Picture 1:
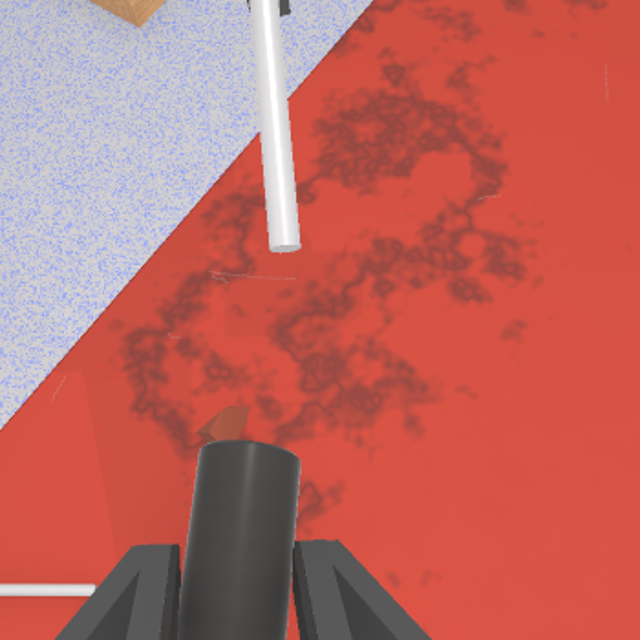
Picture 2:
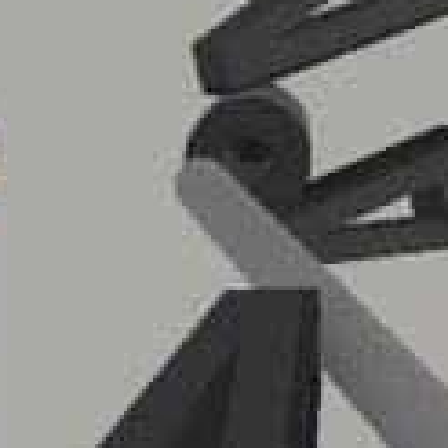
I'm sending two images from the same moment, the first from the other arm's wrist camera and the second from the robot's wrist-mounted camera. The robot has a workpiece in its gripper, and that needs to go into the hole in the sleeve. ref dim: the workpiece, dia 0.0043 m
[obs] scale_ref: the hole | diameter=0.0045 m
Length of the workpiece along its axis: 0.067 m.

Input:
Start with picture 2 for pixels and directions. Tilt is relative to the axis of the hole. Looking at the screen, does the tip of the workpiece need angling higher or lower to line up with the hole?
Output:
Lower
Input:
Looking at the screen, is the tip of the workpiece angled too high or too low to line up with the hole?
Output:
Too high
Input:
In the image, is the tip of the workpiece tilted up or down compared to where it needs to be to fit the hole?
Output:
up
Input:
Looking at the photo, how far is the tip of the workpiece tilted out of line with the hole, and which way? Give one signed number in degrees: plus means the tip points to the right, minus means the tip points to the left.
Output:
-15.3°
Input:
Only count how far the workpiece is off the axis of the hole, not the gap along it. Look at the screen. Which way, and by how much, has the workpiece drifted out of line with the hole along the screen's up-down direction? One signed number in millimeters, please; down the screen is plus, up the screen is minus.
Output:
-1 mm
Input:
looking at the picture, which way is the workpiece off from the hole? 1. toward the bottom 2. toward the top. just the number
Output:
2
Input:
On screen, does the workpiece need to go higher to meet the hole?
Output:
No
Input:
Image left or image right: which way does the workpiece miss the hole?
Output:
Image left
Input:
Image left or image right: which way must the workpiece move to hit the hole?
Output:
Image right
